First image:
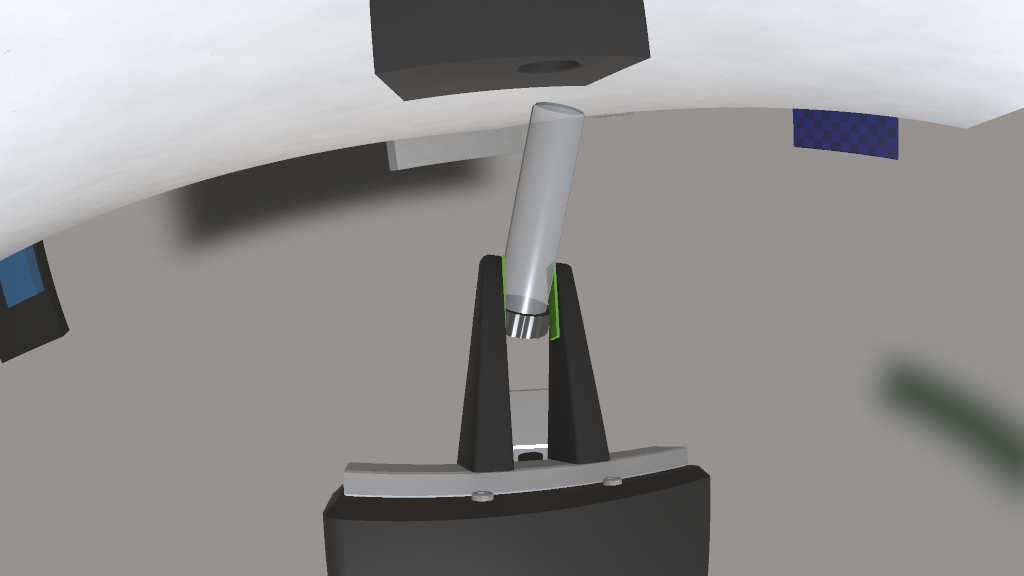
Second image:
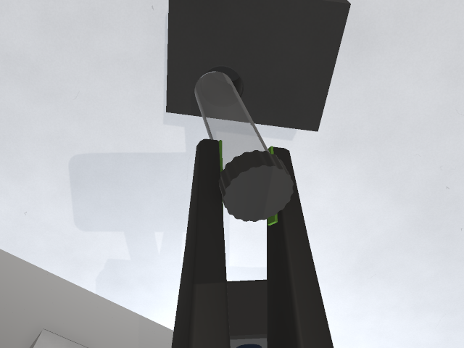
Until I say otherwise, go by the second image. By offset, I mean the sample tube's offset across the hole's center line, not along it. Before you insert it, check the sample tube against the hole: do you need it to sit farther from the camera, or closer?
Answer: Farther
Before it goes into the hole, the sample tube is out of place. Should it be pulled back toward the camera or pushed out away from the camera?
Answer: Pushed out
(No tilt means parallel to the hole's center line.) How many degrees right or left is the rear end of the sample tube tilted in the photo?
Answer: 16° right.
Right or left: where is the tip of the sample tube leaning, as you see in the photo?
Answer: left
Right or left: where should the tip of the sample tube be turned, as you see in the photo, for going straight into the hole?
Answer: right
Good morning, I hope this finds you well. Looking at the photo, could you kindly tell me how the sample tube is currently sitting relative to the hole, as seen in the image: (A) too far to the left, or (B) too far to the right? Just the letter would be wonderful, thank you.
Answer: A
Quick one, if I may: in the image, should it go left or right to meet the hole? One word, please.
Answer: right
